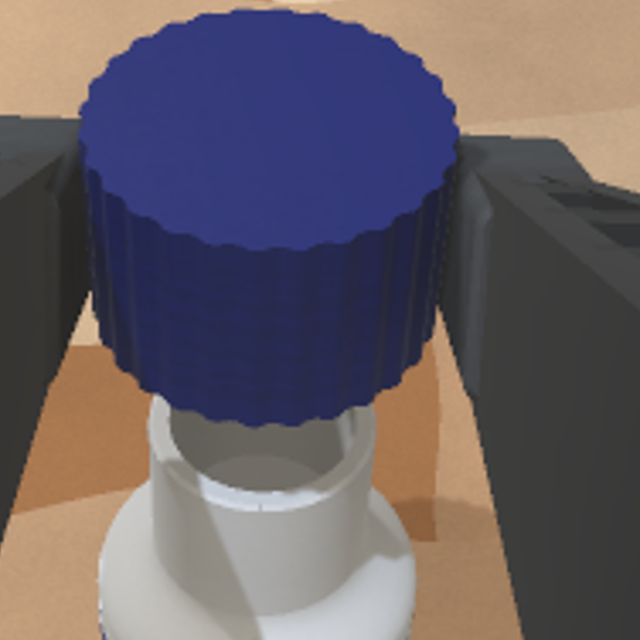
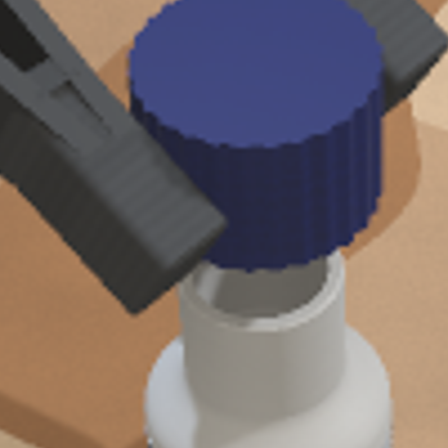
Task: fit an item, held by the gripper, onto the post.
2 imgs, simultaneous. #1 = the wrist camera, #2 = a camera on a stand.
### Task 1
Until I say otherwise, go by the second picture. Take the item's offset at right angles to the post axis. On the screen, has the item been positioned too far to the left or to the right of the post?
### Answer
It has been positioned too far to the right.
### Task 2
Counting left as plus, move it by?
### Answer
0.7 mm
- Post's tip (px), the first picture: [262, 418]
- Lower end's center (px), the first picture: [265, 297]
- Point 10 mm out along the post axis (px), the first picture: [265, 333]
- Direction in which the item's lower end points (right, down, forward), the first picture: [-0.04, 0.69, 0.73]
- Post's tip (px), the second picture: [259, 268]
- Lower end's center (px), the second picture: [261, 184]
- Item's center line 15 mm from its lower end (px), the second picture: [256, 76]
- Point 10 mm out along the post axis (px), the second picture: [255, 202]
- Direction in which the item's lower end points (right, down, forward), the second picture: [0.01, 0.64, 0.77]
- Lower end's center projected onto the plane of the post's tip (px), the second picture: [266, 272]
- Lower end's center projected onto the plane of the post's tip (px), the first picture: [262, 410]
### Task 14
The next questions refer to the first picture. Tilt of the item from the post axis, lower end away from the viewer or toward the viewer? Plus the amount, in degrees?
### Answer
0°
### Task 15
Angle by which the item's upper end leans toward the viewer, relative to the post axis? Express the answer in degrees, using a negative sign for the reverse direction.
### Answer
0
